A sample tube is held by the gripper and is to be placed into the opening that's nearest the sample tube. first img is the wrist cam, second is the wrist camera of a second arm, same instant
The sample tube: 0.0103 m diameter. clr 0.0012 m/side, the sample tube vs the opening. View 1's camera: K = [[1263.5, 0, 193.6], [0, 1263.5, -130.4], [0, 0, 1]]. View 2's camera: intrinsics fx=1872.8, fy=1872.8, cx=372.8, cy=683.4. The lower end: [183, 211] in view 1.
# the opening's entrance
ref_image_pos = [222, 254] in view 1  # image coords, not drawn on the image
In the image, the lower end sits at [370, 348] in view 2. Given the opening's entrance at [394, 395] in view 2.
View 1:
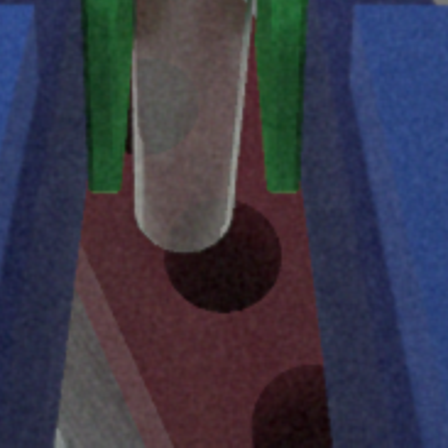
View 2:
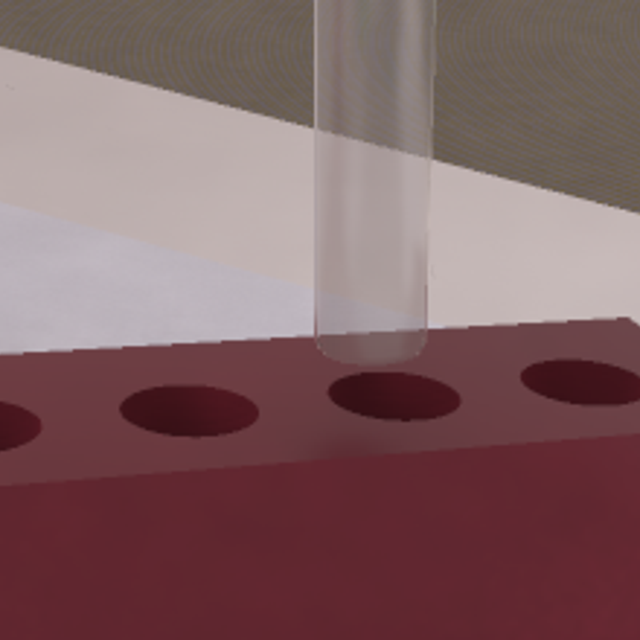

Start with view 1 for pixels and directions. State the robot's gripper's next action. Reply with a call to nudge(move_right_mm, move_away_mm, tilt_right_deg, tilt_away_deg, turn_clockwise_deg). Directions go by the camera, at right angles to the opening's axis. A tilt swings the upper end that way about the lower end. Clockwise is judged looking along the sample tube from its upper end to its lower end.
nudge(4.2, -2.2, -1, -3, 0)
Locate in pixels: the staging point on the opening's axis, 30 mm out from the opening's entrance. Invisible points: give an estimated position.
[228, 119]
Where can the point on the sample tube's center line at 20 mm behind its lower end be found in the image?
[187, 108]
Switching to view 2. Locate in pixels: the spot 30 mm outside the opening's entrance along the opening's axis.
[418, 73]
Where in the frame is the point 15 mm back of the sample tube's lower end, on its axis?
[372, 184]
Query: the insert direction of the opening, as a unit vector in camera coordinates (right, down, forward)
[-0.07, 0.87, 0.50]
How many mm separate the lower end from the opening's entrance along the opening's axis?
5.9 mm
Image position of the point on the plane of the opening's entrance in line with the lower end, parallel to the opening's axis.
[366, 409]
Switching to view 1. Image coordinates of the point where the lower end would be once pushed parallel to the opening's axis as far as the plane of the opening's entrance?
[183, 234]
